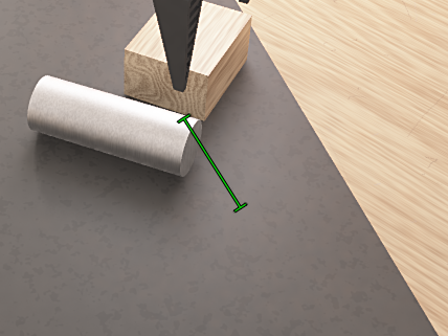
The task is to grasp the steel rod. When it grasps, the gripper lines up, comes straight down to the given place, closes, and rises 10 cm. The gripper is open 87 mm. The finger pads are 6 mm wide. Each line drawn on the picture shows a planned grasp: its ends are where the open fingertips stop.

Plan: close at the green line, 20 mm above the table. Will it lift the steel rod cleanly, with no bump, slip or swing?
No.
